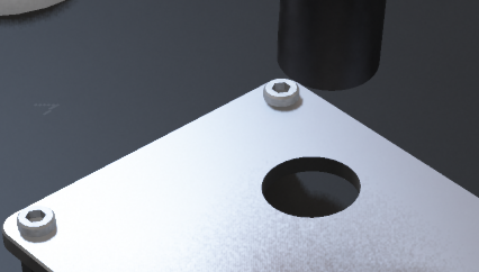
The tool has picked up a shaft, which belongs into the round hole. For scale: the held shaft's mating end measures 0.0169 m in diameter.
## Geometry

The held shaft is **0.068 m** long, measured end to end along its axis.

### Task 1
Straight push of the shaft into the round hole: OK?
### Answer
Not yet. Swing the shaft's upper end 4° to the left and 4° away from the viewer, pivoting on its tip. Move the shaft 3.2 mm to the left and 1.9 mm away from the viewer. Then push it straight in.
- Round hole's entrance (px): (311, 186)
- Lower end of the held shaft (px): (328, 57)
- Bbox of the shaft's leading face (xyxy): [276, 25, 379, 90]
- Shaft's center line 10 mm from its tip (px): (332, 8)
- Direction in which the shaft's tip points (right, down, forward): [-0.07, 0.71, 0.70]
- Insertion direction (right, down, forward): [0.00, 0.76, 0.65]
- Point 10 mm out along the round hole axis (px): (310, 140)
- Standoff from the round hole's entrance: 28.2 mm
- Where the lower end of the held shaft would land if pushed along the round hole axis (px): (329, 193)
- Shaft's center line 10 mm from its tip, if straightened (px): (327, 5)
